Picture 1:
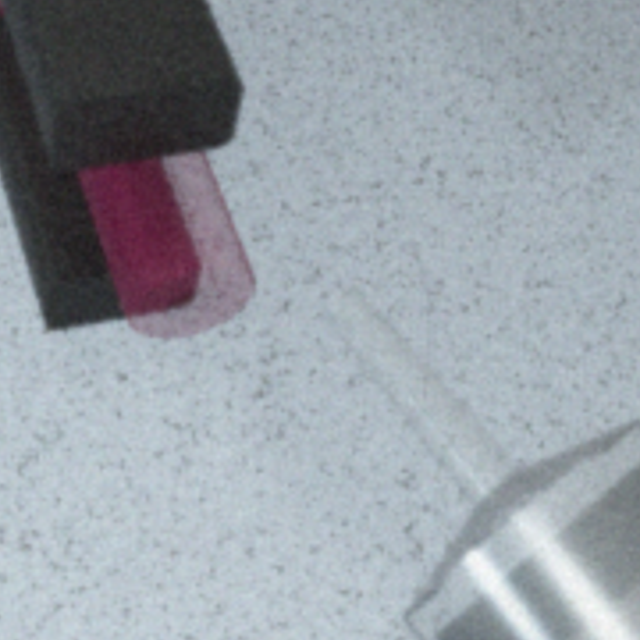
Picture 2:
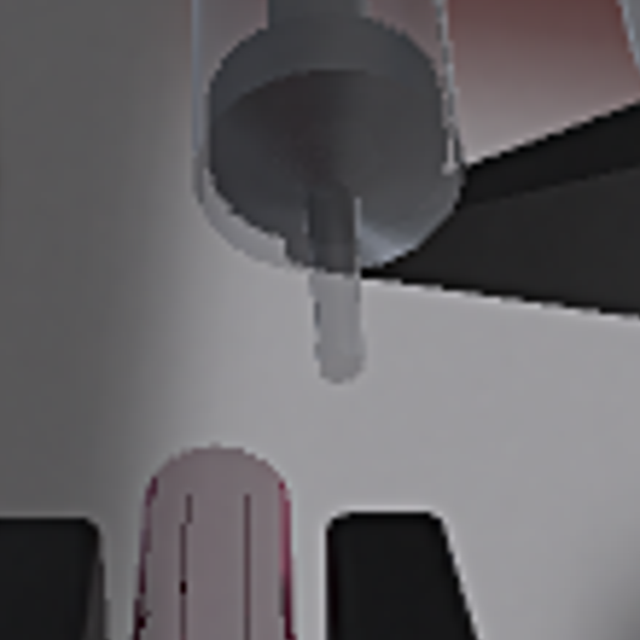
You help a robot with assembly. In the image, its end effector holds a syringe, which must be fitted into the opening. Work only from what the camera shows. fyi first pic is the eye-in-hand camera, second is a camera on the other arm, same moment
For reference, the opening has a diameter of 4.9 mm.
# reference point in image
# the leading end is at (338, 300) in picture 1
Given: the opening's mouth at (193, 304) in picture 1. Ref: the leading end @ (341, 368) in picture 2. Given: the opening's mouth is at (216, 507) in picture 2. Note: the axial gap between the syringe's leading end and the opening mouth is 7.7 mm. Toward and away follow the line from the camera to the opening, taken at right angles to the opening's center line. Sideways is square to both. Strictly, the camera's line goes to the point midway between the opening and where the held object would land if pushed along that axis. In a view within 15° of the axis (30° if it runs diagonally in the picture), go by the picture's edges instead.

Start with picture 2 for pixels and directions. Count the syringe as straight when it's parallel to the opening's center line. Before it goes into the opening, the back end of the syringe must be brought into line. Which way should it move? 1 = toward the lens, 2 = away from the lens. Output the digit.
2
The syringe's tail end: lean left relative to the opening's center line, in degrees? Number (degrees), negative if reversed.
0
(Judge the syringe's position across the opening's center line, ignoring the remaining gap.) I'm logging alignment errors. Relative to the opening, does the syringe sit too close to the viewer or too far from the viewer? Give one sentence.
It sits too close to the viewer.
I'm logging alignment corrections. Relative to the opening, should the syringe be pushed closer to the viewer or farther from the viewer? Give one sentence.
It should be pushed farther from the viewer.
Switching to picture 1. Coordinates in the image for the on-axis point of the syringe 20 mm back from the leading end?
(507, 502)
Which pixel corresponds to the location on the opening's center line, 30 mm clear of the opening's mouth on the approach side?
(303, 635)
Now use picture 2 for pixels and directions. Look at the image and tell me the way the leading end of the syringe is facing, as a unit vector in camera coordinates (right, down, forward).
[0.03, 0.83, -0.55]
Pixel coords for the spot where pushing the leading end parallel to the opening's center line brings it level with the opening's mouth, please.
(345, 415)
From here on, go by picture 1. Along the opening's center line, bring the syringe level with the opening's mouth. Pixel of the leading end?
(305, 220)
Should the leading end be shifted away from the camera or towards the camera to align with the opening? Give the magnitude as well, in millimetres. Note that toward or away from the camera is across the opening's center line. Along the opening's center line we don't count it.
6 mm away
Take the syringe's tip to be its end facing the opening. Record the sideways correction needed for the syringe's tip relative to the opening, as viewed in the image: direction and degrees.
Right, 19°
